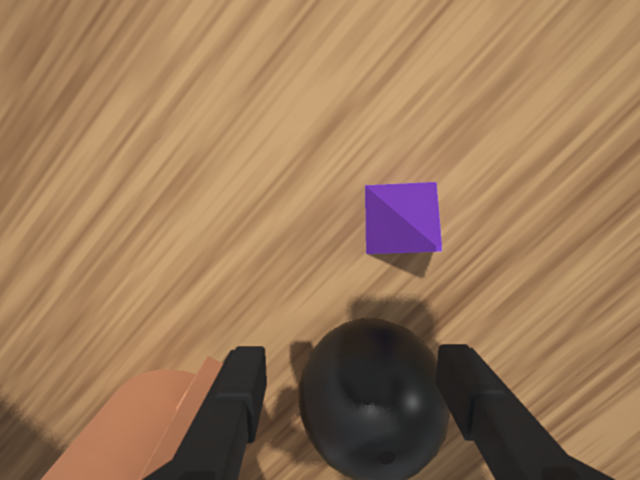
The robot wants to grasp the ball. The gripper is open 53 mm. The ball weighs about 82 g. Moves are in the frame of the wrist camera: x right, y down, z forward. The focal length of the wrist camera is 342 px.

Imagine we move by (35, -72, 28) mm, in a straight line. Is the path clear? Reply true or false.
true

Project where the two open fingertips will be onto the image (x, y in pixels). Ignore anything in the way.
(365, 156) and (499, 155)

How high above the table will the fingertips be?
21 mm
